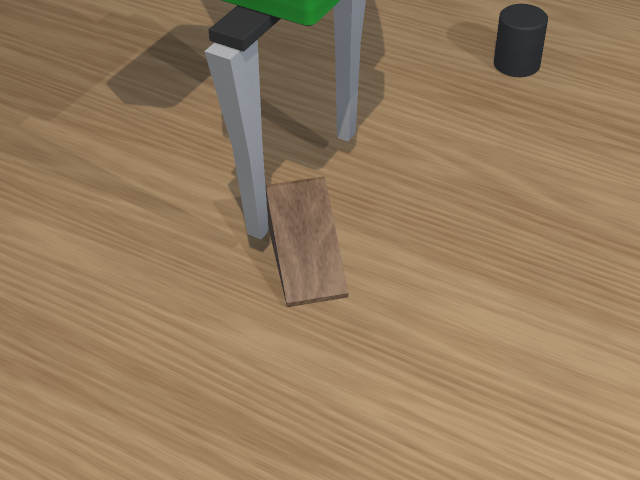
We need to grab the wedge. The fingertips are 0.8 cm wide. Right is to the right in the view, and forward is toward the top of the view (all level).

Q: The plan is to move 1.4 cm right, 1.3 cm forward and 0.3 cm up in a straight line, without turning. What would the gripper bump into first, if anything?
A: The wedge
